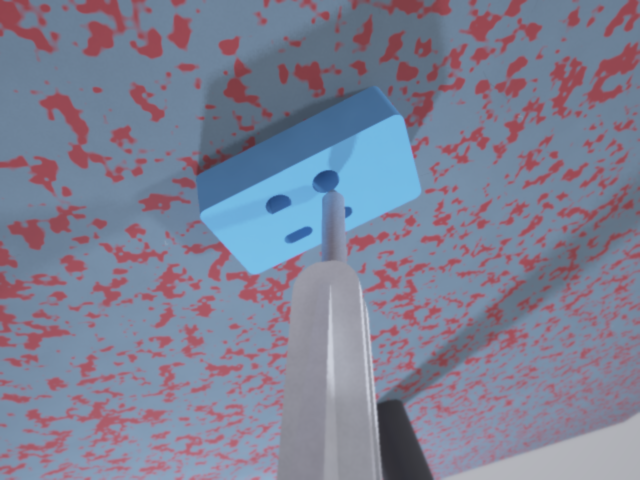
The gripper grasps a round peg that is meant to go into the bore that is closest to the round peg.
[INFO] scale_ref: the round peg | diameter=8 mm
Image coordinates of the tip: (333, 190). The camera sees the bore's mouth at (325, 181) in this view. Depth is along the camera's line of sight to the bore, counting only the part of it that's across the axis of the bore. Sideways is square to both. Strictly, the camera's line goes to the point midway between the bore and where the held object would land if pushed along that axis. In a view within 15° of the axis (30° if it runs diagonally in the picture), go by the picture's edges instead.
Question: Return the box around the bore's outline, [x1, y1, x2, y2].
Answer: [312, 169, 339, 193]

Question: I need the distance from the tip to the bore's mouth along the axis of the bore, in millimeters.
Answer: 3.0

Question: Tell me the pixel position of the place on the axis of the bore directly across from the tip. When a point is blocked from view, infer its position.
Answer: (328, 186)

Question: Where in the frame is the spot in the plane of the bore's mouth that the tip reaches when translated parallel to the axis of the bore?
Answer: (330, 185)

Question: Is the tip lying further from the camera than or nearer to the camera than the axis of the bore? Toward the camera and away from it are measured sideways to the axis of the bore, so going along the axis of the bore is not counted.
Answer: Further

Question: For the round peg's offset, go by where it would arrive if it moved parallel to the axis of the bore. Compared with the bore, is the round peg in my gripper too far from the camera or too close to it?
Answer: It's too far from the camera.

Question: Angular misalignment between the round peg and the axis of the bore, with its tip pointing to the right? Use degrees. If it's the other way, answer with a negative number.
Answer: 17

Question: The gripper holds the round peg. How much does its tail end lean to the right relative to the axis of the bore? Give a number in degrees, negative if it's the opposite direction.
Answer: -17

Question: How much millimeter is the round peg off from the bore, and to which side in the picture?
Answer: 0.9 mm to the right
